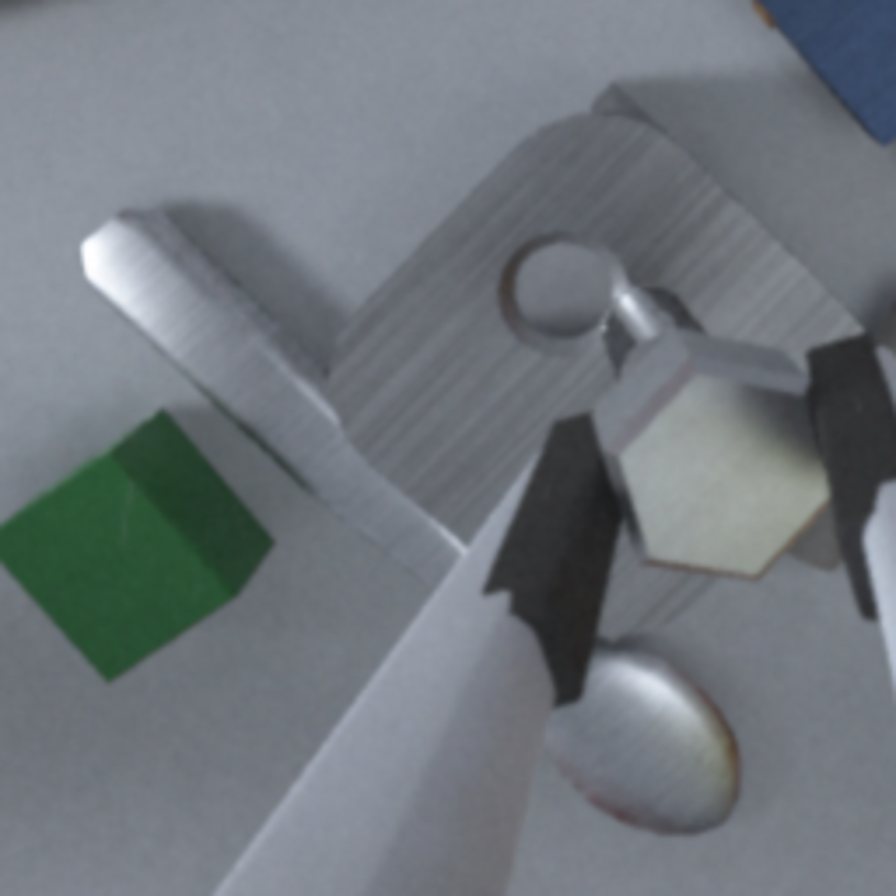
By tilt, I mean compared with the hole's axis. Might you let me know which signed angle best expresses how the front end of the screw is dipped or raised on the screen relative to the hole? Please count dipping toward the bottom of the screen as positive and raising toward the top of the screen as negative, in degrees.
+2°

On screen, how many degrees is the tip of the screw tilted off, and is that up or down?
2°, down

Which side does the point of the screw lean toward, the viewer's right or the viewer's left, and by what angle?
The viewer's left, 8°

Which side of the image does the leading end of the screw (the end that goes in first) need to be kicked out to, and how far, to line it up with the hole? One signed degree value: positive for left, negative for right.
-8°

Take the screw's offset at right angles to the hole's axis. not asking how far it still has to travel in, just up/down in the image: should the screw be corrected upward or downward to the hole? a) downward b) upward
b

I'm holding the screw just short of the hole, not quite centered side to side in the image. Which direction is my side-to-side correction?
Leftward.
